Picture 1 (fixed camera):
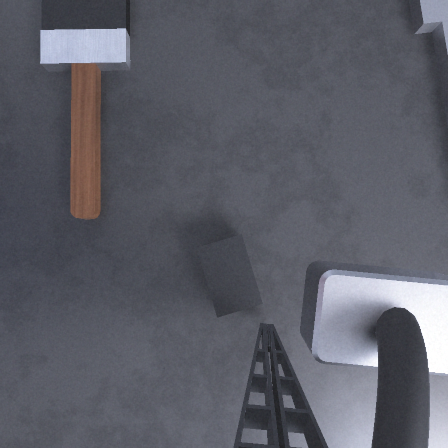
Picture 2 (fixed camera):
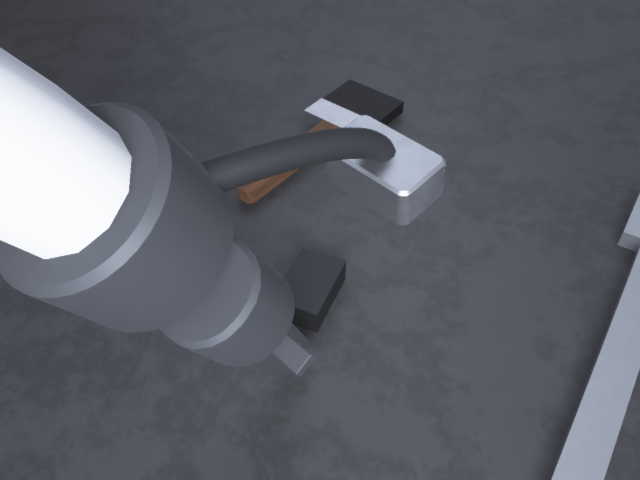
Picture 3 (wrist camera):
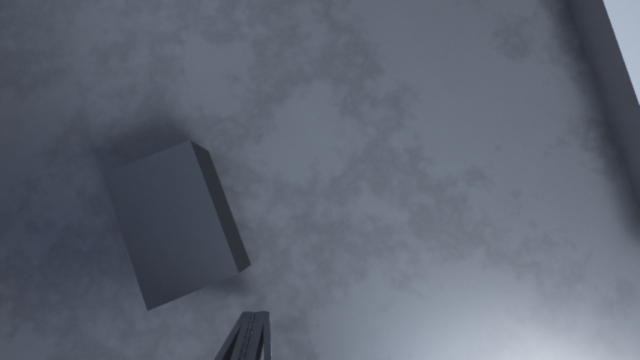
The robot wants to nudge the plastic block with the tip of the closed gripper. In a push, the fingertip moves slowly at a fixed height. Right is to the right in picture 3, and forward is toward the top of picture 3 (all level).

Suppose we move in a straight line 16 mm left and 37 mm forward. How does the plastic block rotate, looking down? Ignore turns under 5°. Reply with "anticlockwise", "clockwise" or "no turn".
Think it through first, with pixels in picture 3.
The push goes from (256, 316) to (215, 214).
In picture 3, it goes mostly up.
The center of mass is at (181, 222).
The push's line passes right of the center of mass.
Pushing up, right of the center of mass, turns it counterclockwise.
Answer: anticlockwise

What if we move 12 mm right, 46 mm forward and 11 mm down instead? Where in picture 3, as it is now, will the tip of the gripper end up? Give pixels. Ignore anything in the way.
(293, 192)

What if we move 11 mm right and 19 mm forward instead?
(288, 263)

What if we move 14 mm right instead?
(296, 316)
